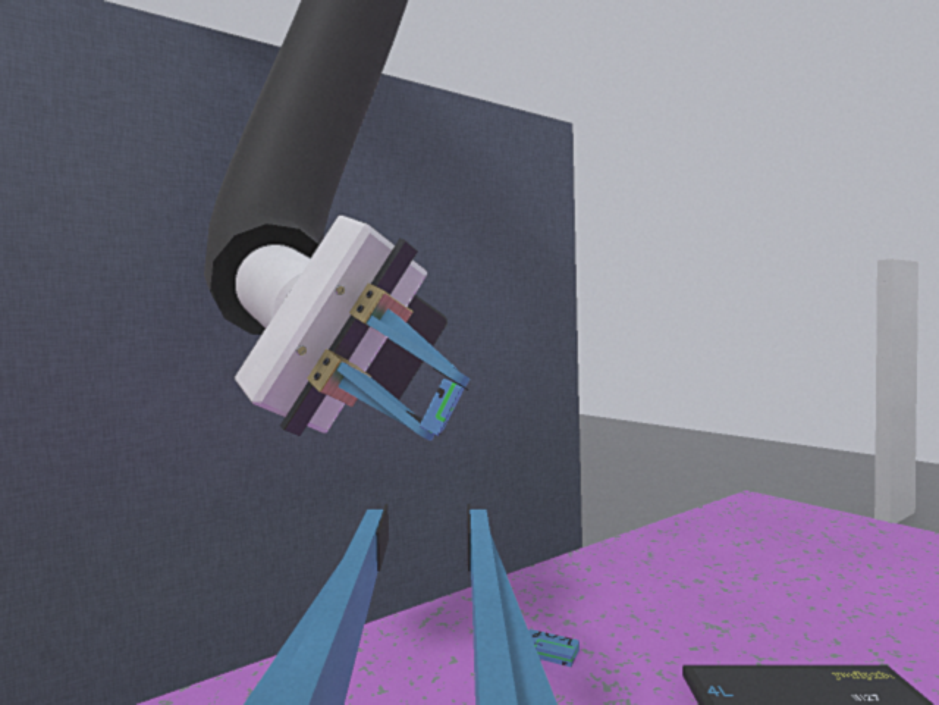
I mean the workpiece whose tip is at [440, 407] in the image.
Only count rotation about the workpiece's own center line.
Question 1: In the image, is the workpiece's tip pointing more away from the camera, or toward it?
toward
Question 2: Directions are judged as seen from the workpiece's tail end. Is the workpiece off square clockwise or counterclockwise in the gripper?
clockwise
